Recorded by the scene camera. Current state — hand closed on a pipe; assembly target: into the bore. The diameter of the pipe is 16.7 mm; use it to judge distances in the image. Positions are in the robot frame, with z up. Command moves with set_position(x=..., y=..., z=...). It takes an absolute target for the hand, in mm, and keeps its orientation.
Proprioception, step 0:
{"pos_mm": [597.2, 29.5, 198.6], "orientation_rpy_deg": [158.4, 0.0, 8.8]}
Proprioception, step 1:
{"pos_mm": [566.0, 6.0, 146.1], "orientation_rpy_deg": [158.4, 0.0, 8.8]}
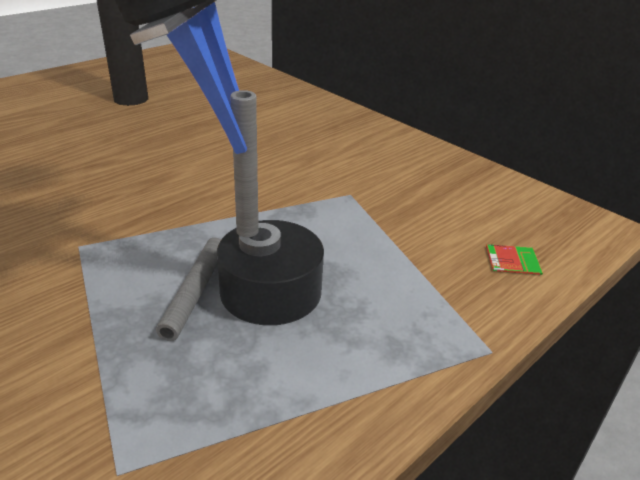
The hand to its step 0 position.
set_position(x=597.2, y=29.5, z=198.6)

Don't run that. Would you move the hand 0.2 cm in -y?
set_position(x=566.0, y=4.0, z=146.1)
